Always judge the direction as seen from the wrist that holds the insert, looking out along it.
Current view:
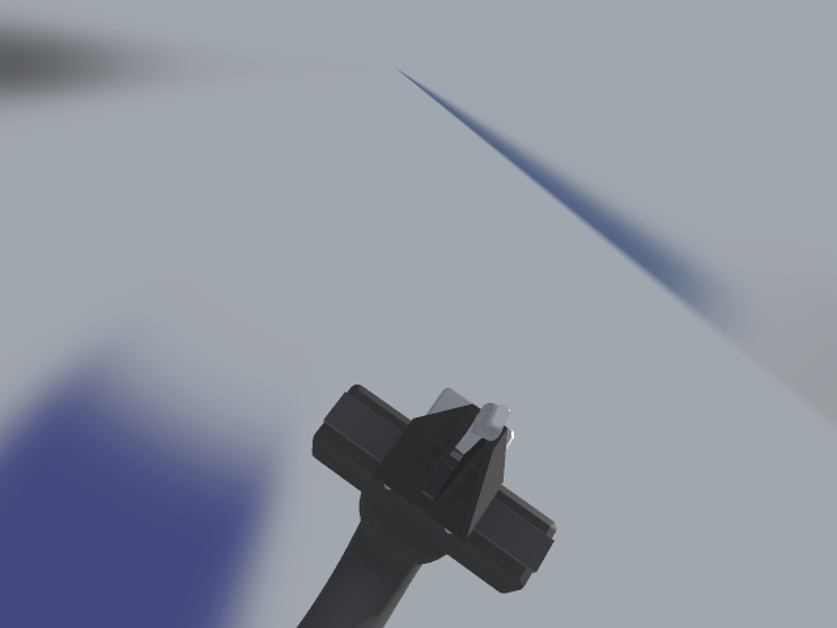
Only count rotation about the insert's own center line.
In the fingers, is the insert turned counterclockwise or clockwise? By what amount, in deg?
clockwise, 10.7 deg

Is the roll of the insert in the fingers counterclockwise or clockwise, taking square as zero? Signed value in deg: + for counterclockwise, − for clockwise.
-10.7
